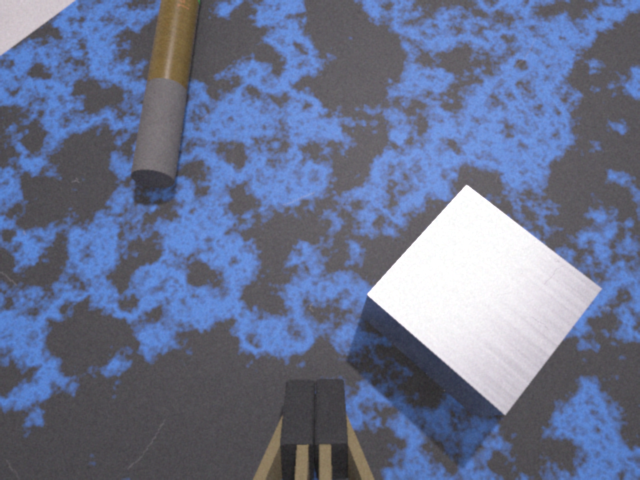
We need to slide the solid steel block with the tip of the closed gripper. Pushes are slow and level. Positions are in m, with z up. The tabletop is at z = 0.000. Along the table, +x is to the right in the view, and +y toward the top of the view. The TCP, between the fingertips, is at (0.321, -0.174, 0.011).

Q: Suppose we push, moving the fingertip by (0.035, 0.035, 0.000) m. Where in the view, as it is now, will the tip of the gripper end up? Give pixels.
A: (416, 290)

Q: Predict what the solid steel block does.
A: It slides, and turns clockwise by about 25° (seen from above).
